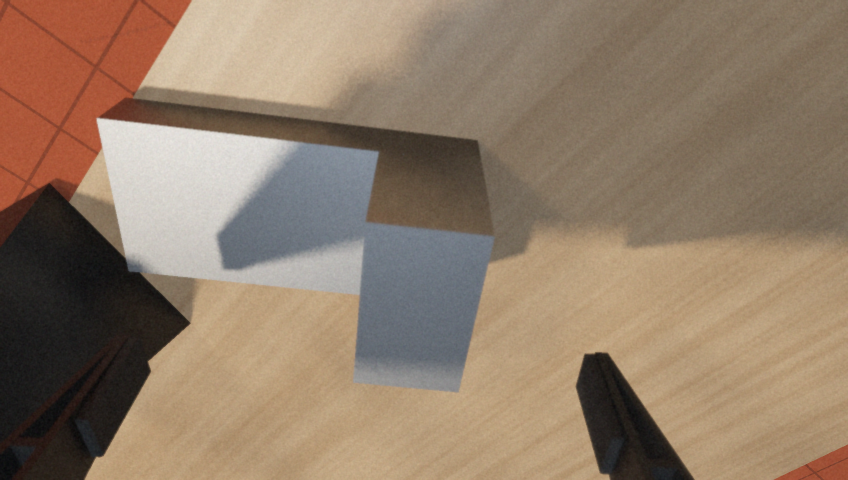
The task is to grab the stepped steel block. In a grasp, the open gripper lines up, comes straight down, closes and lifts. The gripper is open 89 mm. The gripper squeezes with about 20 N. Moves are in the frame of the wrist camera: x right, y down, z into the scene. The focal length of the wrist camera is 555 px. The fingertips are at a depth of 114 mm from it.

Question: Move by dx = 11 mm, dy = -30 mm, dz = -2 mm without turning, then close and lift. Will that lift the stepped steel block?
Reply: Yes

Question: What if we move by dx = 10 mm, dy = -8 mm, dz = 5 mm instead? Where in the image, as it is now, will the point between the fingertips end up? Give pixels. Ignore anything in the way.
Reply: [411, 318]

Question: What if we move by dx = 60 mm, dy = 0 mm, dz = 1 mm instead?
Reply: [655, 360]

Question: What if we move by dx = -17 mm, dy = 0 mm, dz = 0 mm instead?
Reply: [282, 361]

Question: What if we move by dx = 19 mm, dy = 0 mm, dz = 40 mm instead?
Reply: [446, 329]

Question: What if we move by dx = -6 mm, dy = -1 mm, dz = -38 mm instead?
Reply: [287, 412]

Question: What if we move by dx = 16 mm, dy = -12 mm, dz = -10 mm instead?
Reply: [441, 309]
